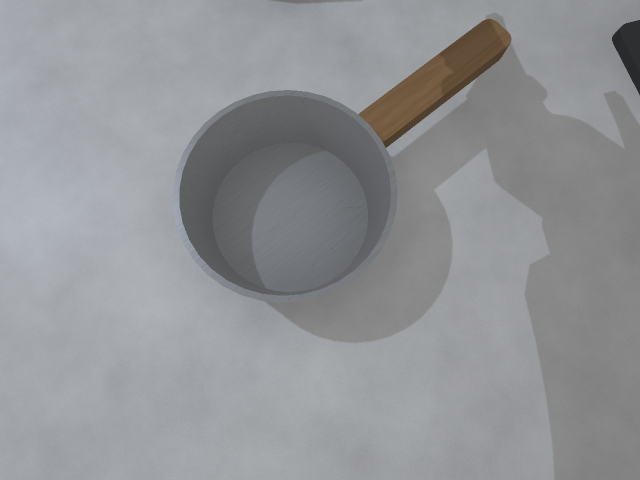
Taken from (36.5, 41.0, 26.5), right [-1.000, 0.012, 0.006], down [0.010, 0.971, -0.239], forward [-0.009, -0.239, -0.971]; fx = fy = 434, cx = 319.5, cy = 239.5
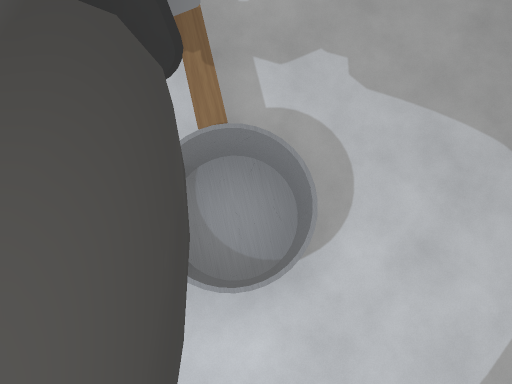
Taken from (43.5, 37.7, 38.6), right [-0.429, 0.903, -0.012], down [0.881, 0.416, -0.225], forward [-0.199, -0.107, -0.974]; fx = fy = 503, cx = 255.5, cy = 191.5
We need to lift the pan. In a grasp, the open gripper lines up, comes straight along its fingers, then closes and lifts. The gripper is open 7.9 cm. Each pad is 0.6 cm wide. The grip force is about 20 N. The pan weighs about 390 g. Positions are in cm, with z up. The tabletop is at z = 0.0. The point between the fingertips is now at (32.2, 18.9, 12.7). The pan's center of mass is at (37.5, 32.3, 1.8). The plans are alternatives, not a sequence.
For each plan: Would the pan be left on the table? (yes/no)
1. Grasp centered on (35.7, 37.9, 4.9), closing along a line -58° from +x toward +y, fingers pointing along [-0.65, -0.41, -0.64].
yes
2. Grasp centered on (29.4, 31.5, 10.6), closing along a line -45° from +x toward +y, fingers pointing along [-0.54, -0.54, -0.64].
yes
